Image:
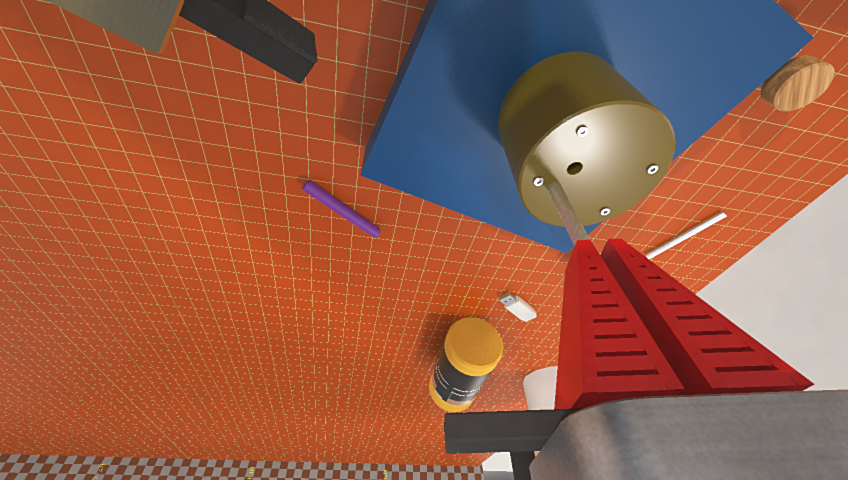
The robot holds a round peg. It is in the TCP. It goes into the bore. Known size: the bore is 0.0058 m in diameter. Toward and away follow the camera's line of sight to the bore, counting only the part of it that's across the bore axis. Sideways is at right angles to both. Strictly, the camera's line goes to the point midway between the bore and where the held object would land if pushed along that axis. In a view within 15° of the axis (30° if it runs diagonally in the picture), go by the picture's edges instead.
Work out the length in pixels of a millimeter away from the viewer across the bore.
1.9
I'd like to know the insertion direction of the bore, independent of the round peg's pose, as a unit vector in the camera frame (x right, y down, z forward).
[-0.02, -0.71, 0.70]
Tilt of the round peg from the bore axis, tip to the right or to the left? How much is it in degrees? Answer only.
1.0 deg left
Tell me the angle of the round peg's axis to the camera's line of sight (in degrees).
42.7
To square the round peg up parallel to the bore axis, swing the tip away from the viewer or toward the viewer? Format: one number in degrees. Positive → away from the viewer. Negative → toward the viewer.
+0.8
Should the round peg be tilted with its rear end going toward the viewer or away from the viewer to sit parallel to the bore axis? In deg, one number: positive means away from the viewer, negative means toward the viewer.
-0.8
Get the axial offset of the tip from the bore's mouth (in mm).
0.2
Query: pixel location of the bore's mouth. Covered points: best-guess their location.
[574, 168]
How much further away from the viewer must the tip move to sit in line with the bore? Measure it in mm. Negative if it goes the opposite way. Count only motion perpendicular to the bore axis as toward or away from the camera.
-3.8
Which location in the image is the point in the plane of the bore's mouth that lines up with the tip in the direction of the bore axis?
[554, 186]
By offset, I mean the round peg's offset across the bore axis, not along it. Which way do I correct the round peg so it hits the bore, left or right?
right
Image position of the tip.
[554, 186]
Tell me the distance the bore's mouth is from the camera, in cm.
15.6 cm
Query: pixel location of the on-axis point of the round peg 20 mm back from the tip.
[570, 219]
